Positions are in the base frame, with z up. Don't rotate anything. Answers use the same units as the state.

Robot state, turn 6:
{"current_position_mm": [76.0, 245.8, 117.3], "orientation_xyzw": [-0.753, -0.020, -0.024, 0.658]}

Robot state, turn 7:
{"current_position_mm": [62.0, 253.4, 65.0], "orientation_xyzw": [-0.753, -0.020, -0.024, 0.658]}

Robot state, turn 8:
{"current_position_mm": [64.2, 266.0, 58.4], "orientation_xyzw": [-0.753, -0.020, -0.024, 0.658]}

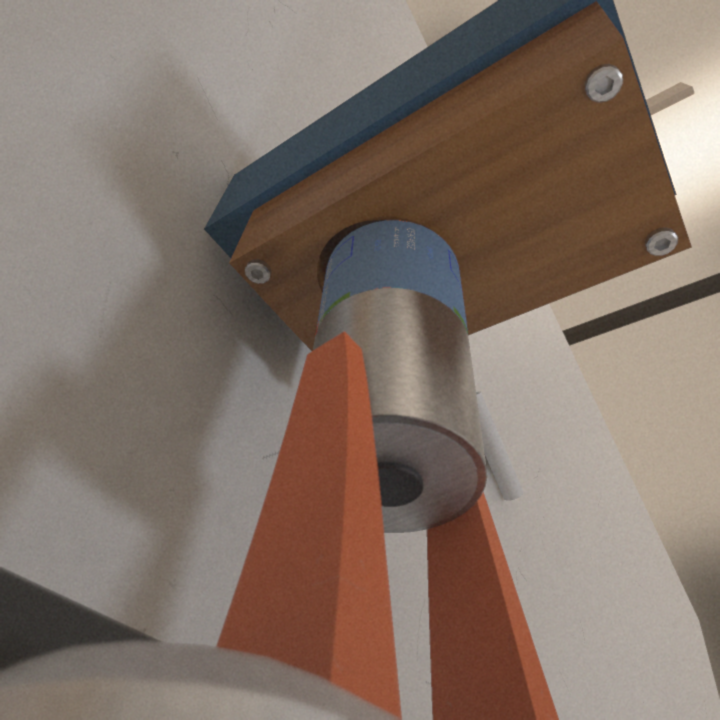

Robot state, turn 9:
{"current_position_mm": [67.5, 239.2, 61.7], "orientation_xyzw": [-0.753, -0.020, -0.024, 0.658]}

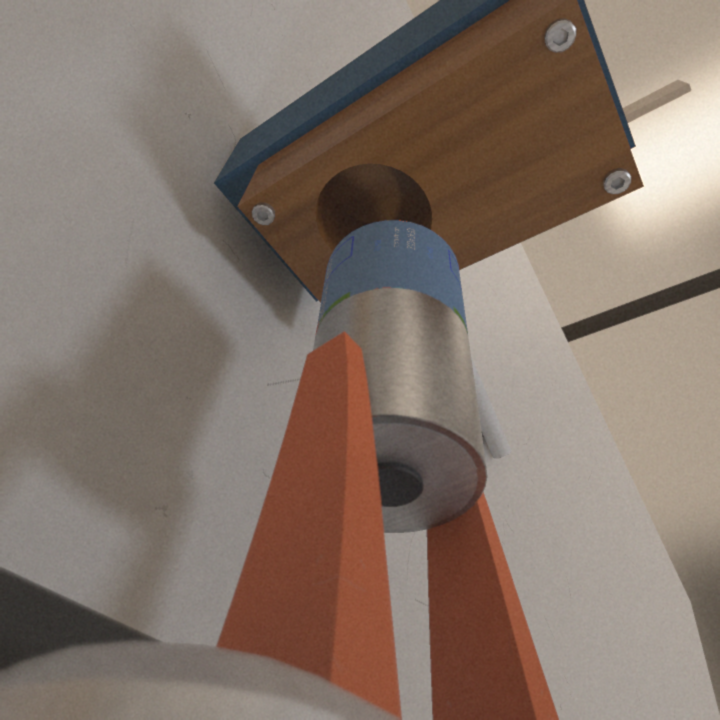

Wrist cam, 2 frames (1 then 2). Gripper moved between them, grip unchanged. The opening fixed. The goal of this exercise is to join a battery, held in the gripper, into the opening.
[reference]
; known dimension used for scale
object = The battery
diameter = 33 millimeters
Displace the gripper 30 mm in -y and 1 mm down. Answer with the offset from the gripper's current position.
[0.0, -30.0, -1.0]
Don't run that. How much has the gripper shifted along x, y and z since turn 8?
[3.3, -26.8, 3.3]
